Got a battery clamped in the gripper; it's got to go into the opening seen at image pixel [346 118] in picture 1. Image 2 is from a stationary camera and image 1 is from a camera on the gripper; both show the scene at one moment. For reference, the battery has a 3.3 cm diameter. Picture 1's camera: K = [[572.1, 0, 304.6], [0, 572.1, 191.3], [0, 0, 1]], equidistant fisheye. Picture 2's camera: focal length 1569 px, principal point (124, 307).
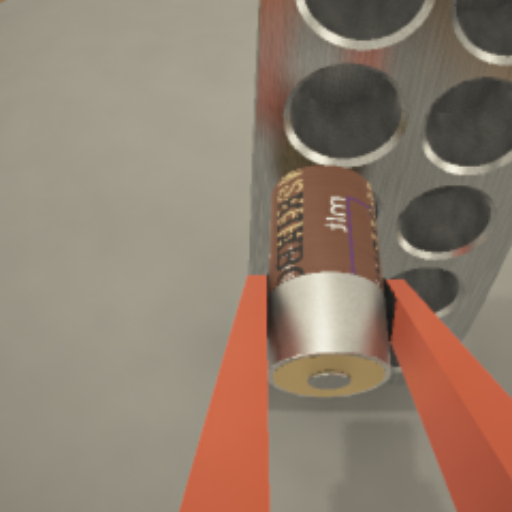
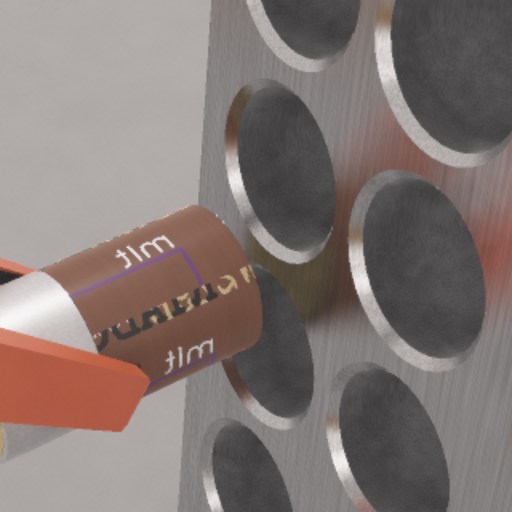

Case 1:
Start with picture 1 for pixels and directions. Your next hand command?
Swing the battery's rear end 8° nearer to the camera, pivoting on its leading end. Shift the battery 1.0 cm to the right and 2.4 cm nearer to the camera. Then slide it straight in.
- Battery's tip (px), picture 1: (322, 198)
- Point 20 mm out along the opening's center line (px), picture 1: (351, 159)
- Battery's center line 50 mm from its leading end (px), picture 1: (327, 340)
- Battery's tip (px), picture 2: (219, 276)
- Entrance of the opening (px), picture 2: (277, 172)
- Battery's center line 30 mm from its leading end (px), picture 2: (99, 330)
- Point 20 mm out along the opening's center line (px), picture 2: (196, 194)
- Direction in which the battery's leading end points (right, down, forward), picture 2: [0.85, -0.38, 0.37]
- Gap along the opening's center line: 0.9 cm
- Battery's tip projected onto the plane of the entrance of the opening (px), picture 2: (253, 265)
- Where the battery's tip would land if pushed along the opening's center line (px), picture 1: (321, 180)
